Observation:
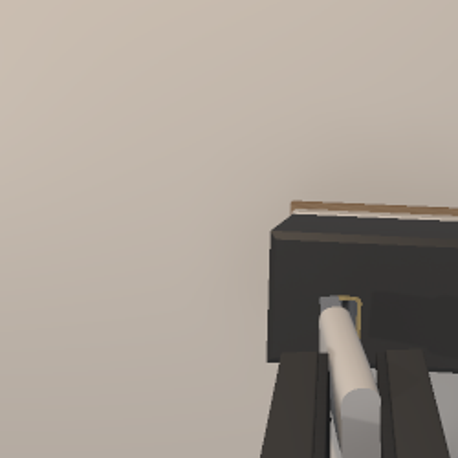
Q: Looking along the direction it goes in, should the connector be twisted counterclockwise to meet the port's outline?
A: No.

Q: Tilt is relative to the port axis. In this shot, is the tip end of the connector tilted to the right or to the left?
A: It's tilted to the left.

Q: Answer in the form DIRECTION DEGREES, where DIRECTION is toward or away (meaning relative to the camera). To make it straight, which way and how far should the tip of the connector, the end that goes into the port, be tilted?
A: away 2

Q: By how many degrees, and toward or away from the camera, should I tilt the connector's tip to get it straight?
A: 2 degrees, away from the camera.

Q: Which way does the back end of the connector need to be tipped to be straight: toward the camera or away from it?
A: The back end needs to be tipped toward the camera.

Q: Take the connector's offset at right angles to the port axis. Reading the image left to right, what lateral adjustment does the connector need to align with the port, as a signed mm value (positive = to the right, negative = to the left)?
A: +4.4 mm

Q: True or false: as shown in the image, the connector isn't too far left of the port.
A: False

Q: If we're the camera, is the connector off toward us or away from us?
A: toward us

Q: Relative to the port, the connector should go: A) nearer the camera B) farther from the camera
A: B

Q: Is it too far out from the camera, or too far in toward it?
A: Too far in toward the camera, 2.8 mm.
